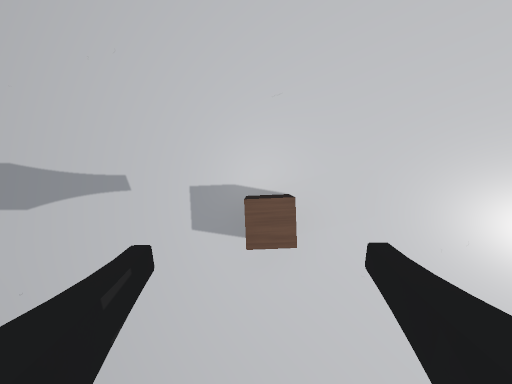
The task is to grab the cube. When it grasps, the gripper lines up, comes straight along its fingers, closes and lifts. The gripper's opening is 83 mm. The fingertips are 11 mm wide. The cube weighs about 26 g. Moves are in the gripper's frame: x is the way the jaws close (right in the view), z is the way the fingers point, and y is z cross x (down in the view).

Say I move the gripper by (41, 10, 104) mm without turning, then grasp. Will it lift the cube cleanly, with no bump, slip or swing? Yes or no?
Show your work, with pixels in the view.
Open fingertips: (257, 194) and (364, 193)
Their height above the table: 9 mm
Way in: a finger hits the cube at (249, 213).
Answer: No
